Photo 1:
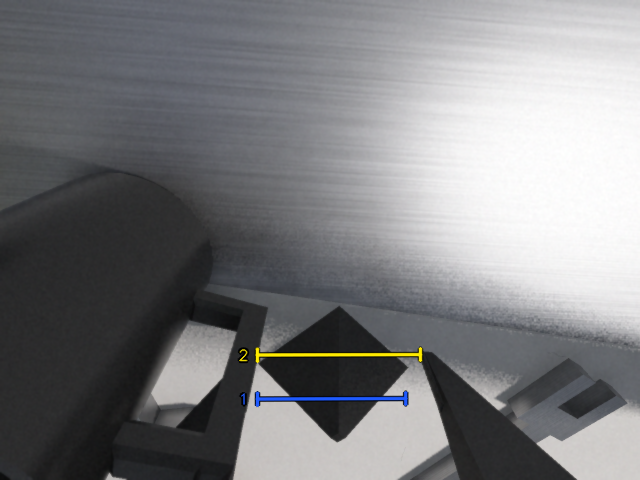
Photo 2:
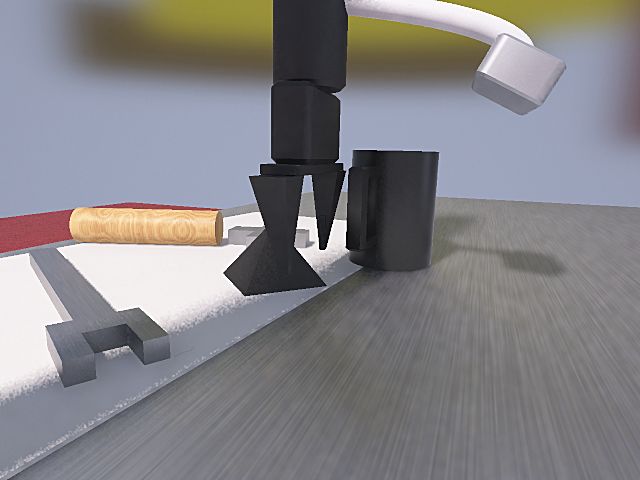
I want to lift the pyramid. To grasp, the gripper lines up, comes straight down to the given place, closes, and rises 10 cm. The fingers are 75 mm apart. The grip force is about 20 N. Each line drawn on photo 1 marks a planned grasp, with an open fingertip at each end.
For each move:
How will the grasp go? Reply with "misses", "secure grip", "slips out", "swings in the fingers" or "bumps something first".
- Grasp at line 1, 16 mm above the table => slips out
